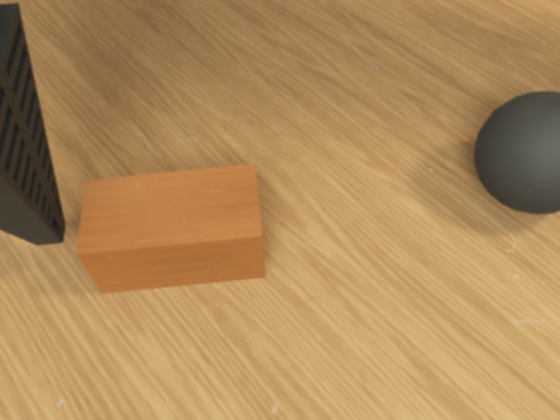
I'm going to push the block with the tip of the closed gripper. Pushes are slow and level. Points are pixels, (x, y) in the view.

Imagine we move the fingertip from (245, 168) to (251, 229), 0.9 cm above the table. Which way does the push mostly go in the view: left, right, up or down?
down

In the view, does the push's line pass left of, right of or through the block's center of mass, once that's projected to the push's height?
Right of it

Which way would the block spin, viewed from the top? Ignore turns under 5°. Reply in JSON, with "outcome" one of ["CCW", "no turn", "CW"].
{"outcome": "CW"}
